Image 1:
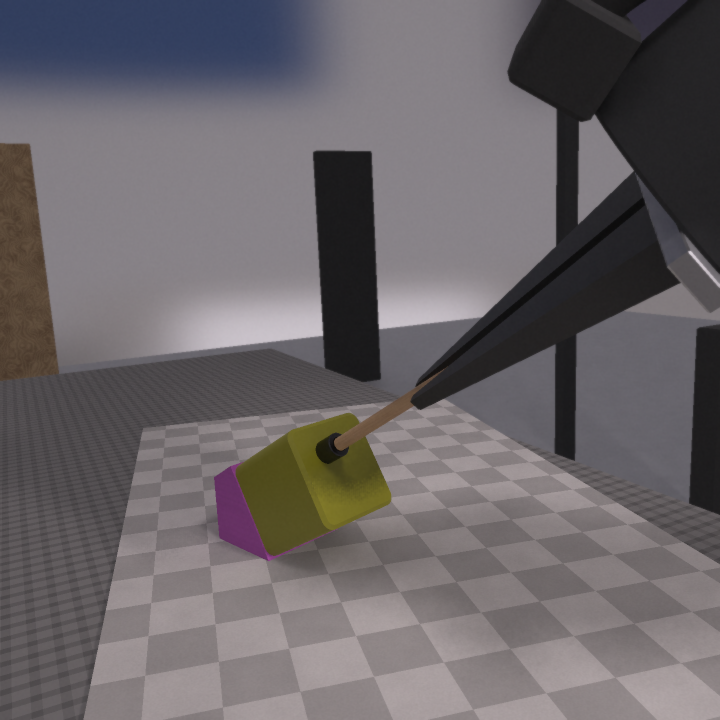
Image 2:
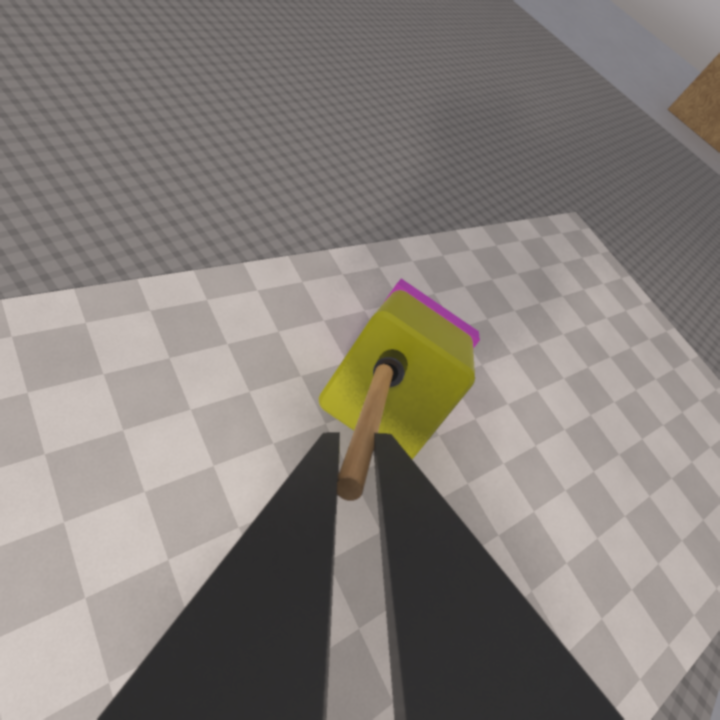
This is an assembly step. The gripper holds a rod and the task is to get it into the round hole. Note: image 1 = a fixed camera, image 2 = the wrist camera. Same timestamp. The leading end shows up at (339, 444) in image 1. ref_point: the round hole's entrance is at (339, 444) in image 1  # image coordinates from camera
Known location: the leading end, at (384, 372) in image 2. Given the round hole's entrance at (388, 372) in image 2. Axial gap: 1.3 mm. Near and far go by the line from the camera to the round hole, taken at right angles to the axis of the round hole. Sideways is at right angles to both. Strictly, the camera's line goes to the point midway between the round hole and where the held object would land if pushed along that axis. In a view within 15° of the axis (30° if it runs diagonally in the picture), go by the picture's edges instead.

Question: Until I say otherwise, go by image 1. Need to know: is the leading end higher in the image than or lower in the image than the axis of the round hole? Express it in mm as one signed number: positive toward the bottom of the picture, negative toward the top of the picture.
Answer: 0
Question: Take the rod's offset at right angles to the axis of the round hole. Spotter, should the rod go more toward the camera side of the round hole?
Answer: No
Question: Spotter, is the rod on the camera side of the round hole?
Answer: Yes
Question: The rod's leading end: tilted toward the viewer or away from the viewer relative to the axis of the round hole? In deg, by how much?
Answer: 3° toward
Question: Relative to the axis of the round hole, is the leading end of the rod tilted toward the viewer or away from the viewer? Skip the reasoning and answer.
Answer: toward
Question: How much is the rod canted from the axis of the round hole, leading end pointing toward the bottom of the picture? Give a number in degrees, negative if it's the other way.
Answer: 1
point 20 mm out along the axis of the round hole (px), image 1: (367, 427)
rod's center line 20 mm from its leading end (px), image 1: (368, 425)
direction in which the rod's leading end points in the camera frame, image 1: [-0.62, 0.46, 0.64]
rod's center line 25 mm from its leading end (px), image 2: (375, 401)
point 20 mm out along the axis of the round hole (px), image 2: (378, 394)
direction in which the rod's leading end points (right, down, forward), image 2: [0.15, -0.30, 0.94]
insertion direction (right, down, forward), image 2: [0.20, -0.29, 0.93]
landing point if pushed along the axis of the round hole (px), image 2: (384, 371)
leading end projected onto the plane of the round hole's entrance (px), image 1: (337, 445)
